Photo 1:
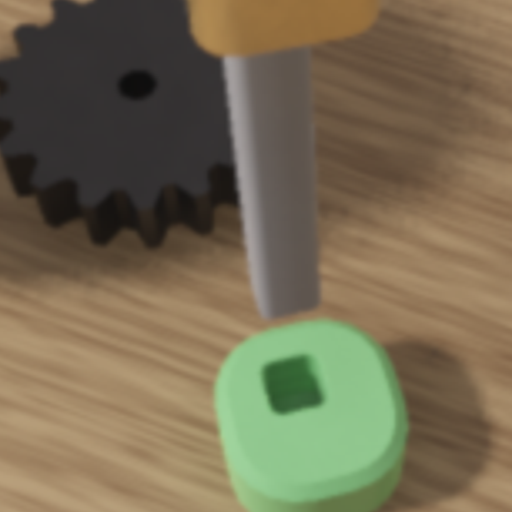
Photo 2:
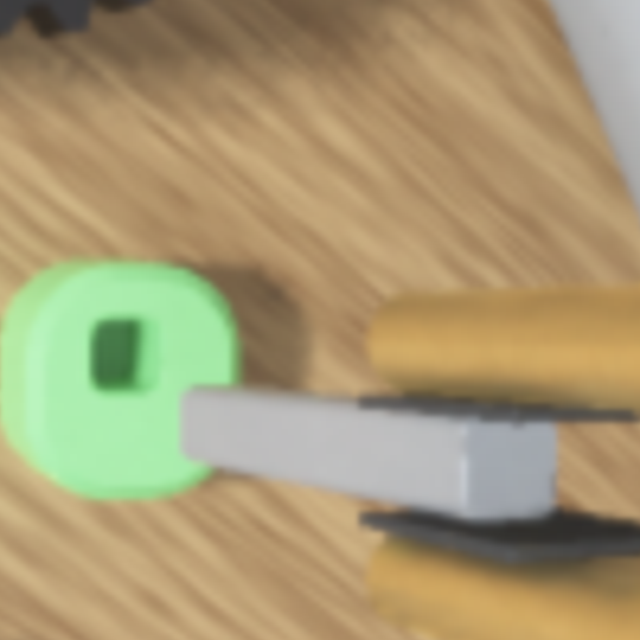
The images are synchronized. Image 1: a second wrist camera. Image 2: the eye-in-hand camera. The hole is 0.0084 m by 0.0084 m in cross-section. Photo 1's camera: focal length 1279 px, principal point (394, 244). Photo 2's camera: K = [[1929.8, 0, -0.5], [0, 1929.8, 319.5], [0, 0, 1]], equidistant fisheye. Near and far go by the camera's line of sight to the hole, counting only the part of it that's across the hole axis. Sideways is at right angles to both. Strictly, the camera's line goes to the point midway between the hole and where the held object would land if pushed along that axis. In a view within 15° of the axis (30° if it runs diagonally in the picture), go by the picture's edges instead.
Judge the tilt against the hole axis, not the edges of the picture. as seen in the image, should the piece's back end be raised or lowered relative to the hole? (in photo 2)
it should be lowered.
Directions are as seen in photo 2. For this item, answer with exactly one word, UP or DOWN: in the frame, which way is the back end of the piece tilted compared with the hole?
UP
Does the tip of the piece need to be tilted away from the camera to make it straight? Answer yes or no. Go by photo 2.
no
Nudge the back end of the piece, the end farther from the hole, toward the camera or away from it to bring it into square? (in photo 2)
Away from it
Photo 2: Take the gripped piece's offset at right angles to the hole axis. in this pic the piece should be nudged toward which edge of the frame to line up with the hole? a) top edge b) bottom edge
a
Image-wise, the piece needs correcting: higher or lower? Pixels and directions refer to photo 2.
Higher
